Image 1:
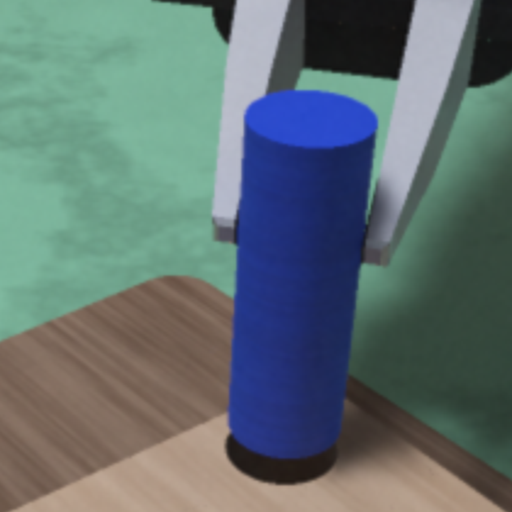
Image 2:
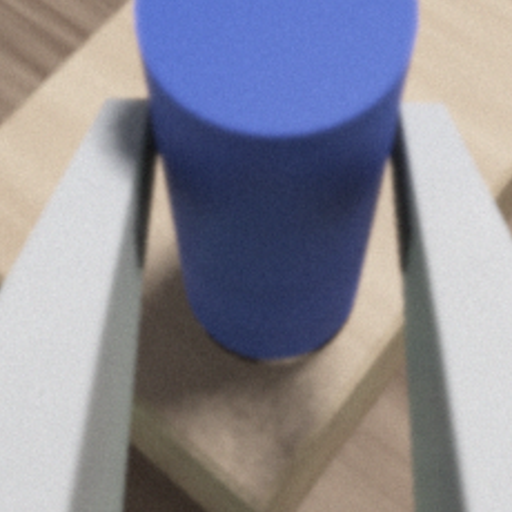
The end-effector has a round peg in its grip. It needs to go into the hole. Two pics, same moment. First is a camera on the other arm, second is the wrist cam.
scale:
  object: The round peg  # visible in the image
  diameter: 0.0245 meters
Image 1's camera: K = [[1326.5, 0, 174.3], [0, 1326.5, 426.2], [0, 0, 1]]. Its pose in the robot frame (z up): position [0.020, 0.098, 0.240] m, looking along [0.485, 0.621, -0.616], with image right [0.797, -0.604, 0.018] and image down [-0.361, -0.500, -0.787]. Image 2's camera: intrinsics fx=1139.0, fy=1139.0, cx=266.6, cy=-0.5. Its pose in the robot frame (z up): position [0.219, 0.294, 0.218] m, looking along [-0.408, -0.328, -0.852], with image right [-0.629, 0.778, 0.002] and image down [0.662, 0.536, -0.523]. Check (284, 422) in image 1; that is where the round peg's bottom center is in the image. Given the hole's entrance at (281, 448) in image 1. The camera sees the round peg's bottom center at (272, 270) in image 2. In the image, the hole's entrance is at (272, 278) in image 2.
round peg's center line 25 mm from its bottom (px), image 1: (292, 326)
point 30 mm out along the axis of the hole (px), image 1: (291, 335)
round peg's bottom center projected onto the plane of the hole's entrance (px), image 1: (282, 446)
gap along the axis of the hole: 6.5 mm
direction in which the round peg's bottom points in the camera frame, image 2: [0.00, 0.52, 0.85]
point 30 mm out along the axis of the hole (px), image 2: (273, 200)

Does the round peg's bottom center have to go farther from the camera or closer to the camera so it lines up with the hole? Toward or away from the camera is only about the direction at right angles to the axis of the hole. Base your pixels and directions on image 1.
closer
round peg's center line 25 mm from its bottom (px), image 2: (273, 203)
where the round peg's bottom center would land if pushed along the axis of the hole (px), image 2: (271, 284)
